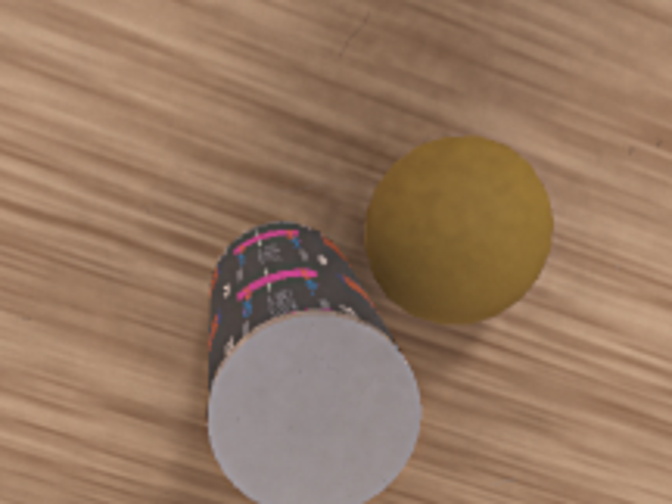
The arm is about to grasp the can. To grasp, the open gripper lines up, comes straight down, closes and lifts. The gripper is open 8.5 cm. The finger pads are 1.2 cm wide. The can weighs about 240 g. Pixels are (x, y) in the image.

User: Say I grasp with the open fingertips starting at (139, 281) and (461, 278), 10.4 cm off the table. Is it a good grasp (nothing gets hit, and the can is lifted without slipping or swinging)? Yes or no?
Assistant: No
